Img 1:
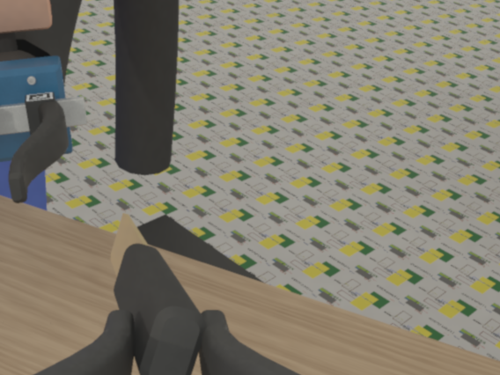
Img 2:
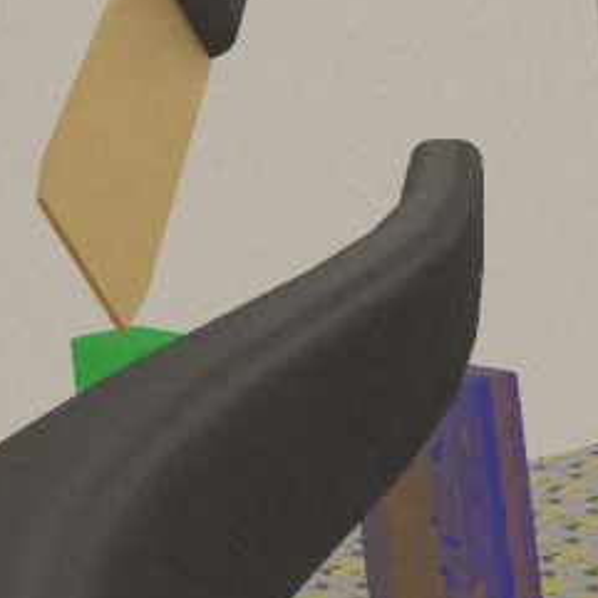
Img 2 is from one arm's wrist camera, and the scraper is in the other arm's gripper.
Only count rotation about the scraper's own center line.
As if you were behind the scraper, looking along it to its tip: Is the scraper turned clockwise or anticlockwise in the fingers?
Clockwise
